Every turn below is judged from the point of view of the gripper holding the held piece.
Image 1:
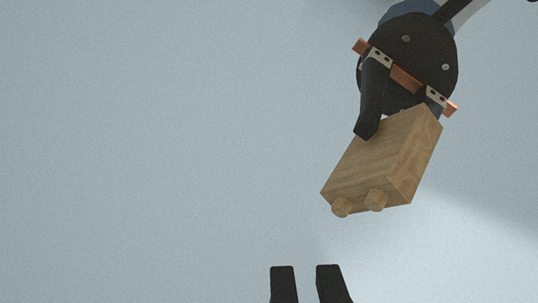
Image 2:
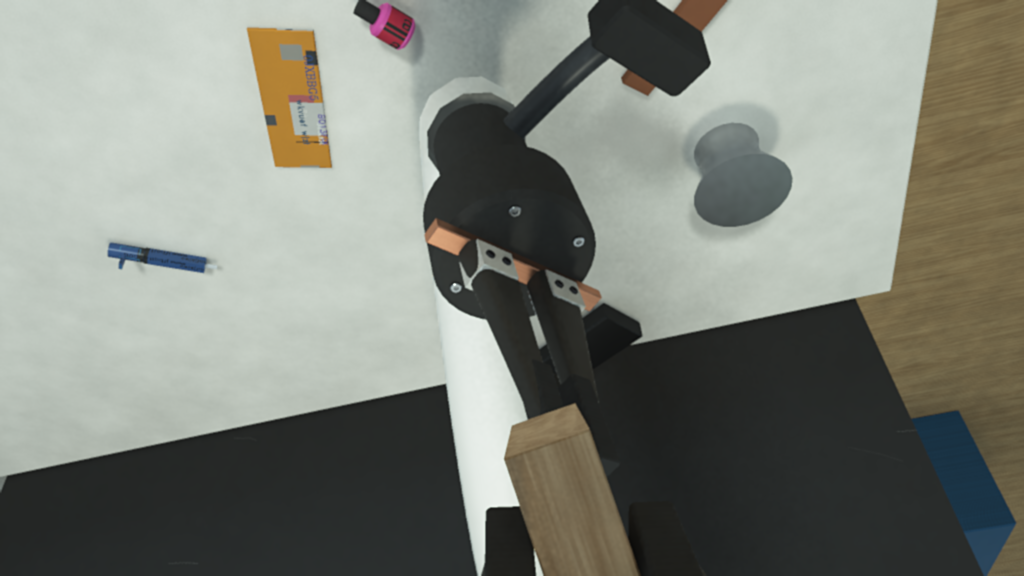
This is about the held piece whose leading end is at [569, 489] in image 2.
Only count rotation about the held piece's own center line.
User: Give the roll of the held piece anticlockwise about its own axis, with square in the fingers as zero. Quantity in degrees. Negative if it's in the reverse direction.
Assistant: 17

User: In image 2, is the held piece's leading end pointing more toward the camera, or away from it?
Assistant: Away
